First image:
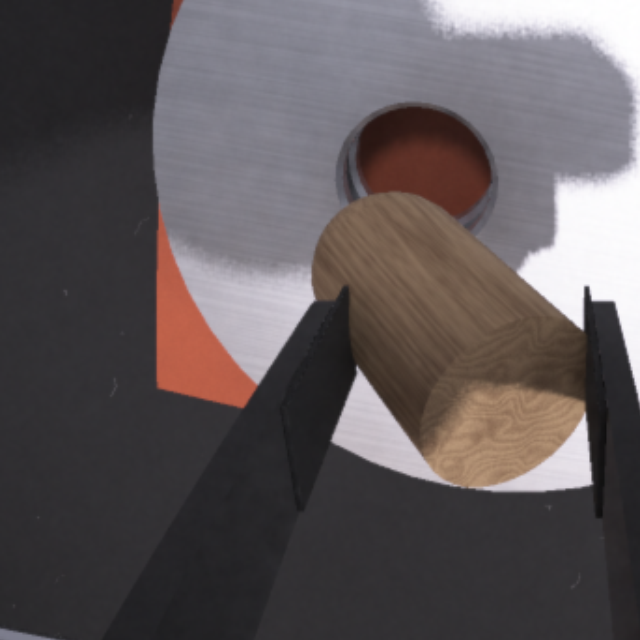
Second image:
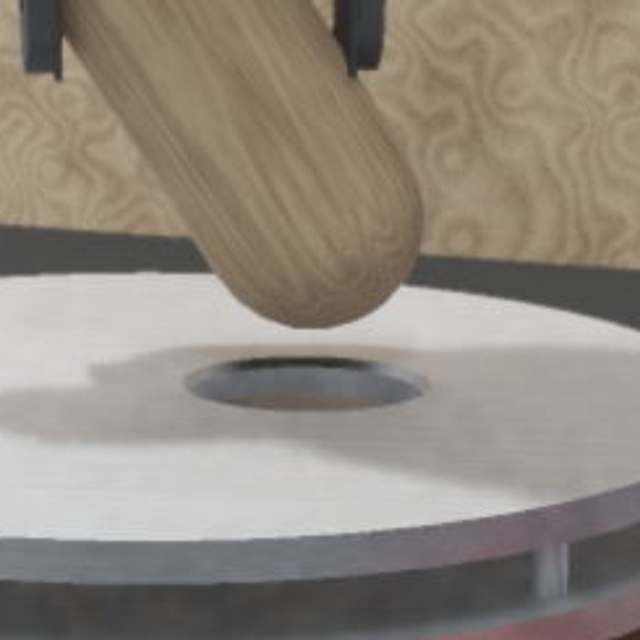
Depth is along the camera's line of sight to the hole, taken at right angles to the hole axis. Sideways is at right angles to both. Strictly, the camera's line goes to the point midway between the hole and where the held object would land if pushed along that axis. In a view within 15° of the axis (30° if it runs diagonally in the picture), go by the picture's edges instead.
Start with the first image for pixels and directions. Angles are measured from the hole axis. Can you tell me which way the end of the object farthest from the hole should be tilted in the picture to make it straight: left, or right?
Left
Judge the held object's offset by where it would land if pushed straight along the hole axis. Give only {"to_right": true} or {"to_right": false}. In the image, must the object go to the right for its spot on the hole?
{"to_right": true}
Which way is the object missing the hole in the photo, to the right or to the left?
It's missing it to the left.
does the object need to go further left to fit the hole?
no
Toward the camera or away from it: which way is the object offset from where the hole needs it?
Away
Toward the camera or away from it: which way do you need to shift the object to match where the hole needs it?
Toward
